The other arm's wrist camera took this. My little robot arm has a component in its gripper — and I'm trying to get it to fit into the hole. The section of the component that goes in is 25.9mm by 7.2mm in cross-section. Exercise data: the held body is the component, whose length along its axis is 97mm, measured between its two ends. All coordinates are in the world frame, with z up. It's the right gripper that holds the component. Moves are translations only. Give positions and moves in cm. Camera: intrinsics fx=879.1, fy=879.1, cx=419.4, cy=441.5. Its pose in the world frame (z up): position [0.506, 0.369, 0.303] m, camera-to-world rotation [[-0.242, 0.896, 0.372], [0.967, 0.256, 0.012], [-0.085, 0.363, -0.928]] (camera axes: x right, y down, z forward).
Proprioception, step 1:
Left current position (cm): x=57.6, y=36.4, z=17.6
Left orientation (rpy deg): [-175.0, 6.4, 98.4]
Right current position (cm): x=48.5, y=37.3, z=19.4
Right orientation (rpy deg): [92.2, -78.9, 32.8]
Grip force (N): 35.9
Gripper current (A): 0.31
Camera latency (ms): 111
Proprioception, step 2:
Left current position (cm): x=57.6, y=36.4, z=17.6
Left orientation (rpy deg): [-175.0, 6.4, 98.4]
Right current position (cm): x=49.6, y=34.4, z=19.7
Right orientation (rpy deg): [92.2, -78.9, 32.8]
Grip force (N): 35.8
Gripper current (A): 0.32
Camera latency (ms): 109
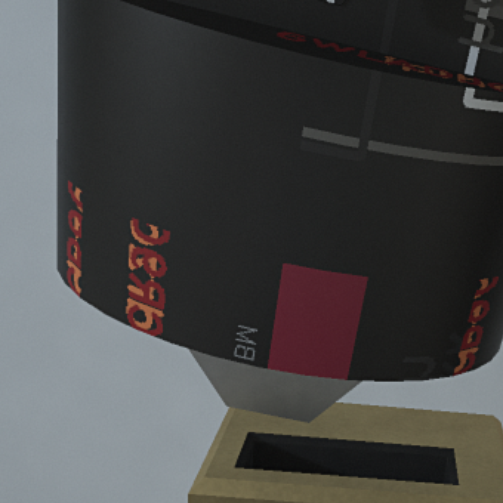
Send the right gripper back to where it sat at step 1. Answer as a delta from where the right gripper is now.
x=-1.1, y=2.9, z=-0.3
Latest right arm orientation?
[92.2, -78.9, 32.8]
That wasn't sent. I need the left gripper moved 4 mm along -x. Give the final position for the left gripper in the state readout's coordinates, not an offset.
x=57.2, y=36.4, z=17.6
